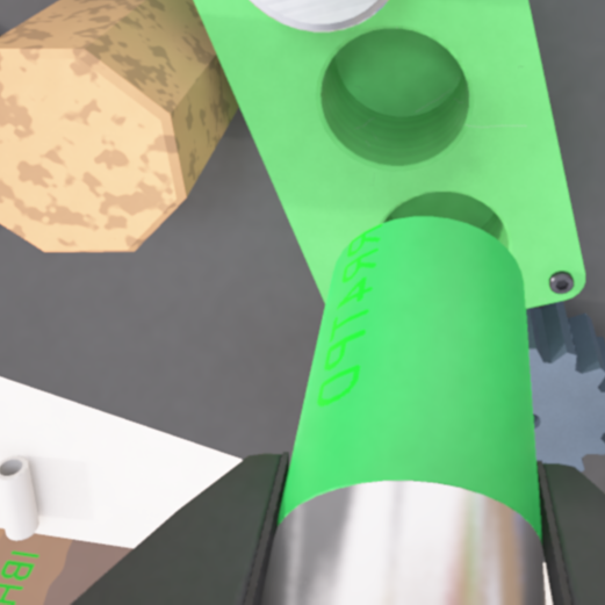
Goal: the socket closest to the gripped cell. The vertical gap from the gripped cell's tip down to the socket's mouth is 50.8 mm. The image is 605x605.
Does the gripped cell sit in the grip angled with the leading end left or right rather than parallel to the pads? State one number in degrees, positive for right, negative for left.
2

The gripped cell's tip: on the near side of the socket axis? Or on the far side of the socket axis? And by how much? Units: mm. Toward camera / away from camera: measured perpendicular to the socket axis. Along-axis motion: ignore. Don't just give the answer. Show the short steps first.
Leading end at (428, 288), socket at (395, 101)
Gap along the axis ≈ 50.8 mm
Pushed straight in, it lands at (430, 130)
Its miss has a component of 25.9 px to the far side
Scale that way ≈ 4.75 px/mm
Offset = 25.9 / 4.75 = 5.5 mm
So: Far side, 5.5 mm

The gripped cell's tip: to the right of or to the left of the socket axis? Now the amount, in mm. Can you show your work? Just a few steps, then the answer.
Leading end at (428, 288), socket at (395, 101)
Gap along the axis ≈ 50.8 mm
Pushed straight in, it lands at (430, 130)
Its miss has a component of 36.4 px right
Scale that way ≈ 5.19 px/mm
Offset = 36.4 / 5.19 = 7.0 mm
So: Right, 7.0 mm

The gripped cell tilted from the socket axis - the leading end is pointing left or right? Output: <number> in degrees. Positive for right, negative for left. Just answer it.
2

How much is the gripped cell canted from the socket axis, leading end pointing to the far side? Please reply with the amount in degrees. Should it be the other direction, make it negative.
-8

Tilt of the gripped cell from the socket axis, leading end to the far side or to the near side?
Near side

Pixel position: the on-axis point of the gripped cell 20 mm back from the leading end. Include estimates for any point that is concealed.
(419, 412)

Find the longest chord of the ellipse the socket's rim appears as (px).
150 px

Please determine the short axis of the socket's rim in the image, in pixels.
137 px

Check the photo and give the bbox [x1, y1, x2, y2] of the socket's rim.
[320, 30, 469, 167]

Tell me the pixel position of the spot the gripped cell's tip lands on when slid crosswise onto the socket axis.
(377, 252)

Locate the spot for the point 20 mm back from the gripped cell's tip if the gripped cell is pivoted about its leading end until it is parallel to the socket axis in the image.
(427, 396)

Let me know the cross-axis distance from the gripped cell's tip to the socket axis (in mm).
8.9 mm
